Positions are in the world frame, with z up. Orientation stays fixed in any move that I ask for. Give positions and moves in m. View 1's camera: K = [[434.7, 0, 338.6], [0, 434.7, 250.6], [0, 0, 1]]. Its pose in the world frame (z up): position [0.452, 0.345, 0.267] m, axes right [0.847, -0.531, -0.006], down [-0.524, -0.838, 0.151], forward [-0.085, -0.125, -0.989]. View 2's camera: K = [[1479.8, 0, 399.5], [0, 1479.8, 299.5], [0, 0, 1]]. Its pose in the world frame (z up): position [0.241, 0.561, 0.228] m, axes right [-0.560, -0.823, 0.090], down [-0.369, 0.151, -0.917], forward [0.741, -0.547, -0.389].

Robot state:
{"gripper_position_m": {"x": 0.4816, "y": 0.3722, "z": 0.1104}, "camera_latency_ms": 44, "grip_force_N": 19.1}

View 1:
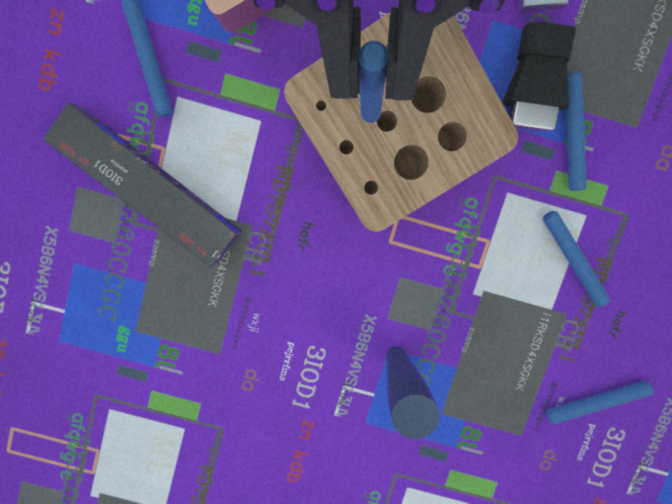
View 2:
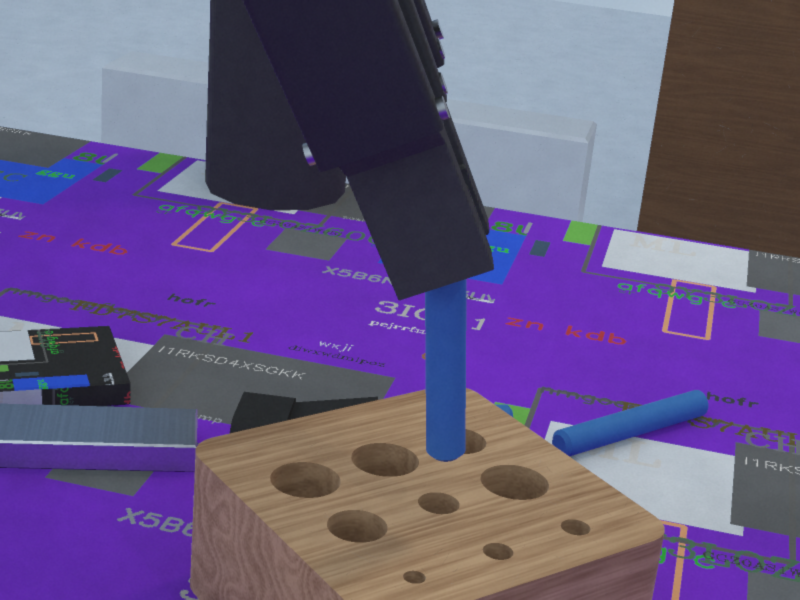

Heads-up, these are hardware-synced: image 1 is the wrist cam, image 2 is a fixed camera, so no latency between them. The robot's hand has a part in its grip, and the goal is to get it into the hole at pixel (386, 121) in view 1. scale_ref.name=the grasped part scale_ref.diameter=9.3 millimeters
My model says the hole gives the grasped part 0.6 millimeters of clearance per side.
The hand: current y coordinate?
0.3722
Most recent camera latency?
44 ms
